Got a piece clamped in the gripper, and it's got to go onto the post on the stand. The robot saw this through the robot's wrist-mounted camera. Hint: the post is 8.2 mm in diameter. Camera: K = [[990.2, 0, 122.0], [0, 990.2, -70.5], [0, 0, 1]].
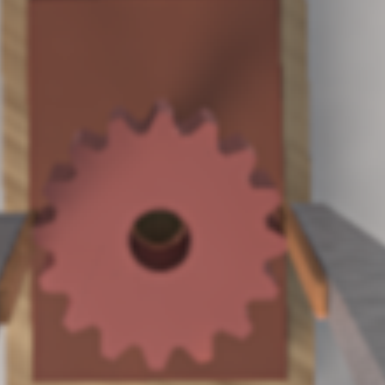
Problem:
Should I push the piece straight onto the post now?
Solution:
Yes. It's lined up and straight, so slide it straight on.

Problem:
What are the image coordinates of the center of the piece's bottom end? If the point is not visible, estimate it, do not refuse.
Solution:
(158, 217)

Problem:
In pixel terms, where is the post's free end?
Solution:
(157, 218)

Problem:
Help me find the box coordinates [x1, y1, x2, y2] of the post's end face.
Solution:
[131, 191, 184, 244]

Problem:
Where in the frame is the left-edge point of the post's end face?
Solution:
(131, 217)

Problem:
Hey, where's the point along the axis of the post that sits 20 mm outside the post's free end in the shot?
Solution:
(159, 258)

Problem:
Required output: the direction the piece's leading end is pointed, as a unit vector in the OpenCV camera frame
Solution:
[0.02, 0.02, 1.00]

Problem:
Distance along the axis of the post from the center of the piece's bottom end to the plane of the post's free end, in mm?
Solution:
Hard to tell from nearly end-on: probably 0 to 6 mm. A side view would settle it.

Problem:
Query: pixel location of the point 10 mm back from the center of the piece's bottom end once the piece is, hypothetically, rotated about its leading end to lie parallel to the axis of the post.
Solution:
(159, 235)

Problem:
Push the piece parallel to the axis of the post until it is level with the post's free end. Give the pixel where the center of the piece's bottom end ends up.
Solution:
(158, 216)

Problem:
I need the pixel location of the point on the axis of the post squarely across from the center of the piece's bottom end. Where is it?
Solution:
(157, 218)
